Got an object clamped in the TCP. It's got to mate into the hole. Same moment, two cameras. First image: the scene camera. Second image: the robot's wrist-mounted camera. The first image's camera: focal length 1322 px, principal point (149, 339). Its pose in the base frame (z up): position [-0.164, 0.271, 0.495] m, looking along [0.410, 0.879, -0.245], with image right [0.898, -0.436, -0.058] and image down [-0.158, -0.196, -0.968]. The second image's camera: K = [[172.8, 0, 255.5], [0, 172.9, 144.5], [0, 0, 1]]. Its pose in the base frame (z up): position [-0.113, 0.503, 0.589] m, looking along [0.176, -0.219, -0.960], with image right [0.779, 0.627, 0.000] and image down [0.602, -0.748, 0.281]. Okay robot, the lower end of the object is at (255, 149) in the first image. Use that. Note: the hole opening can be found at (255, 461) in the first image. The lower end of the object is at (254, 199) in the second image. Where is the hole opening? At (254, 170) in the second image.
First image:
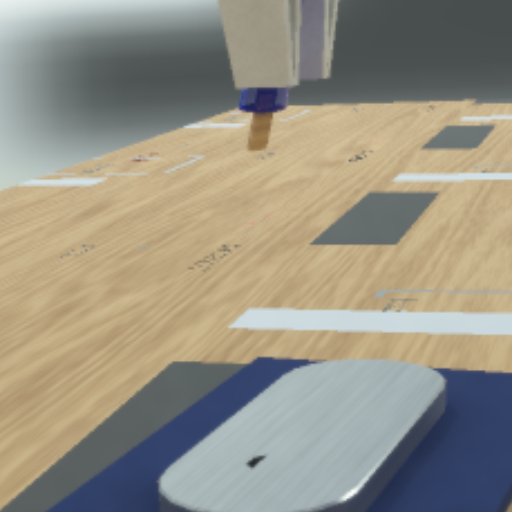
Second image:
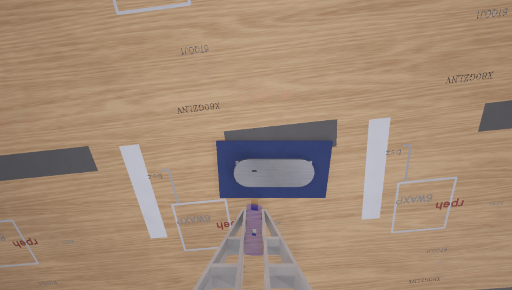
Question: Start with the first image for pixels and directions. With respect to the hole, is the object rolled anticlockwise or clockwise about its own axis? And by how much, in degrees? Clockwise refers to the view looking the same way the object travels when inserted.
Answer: Hard to tell from this view: somewhere between 20° clockwise and 10° anticlockwise. I'd look again from closer, or from another side.

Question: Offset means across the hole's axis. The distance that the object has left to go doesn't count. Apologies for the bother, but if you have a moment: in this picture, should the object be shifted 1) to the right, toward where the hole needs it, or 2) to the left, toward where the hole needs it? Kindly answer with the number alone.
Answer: 2

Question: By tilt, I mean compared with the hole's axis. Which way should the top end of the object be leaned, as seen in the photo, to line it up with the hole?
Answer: Left

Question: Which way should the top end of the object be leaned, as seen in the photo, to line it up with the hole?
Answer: Left

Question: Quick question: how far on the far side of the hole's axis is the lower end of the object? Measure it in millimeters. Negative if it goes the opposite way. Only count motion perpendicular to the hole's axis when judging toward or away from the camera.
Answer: 0
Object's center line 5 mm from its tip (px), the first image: (261, 116)
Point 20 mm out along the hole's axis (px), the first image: (249, 337)
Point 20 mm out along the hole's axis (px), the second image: (254, 180)
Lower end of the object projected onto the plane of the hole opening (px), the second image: (255, 172)
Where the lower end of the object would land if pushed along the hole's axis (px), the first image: (267, 460)

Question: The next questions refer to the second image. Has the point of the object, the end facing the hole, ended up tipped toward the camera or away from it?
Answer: Toward the camera

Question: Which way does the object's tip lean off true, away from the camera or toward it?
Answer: Toward
